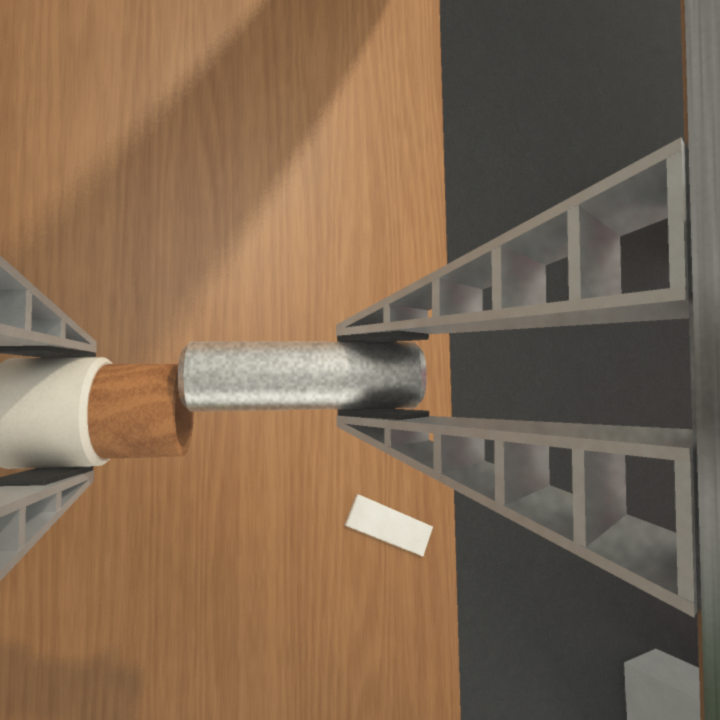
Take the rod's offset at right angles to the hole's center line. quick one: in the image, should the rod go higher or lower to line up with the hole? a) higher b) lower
b
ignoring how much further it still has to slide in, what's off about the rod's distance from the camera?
it's too close
